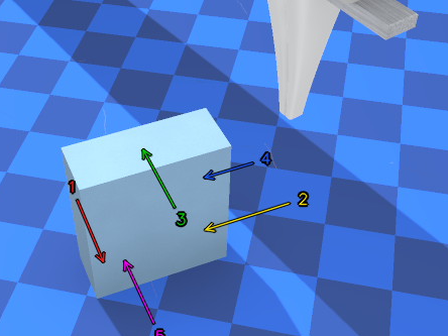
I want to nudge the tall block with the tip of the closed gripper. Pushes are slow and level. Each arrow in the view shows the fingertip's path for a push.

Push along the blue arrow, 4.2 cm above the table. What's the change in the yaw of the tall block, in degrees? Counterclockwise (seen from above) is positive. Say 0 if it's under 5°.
0
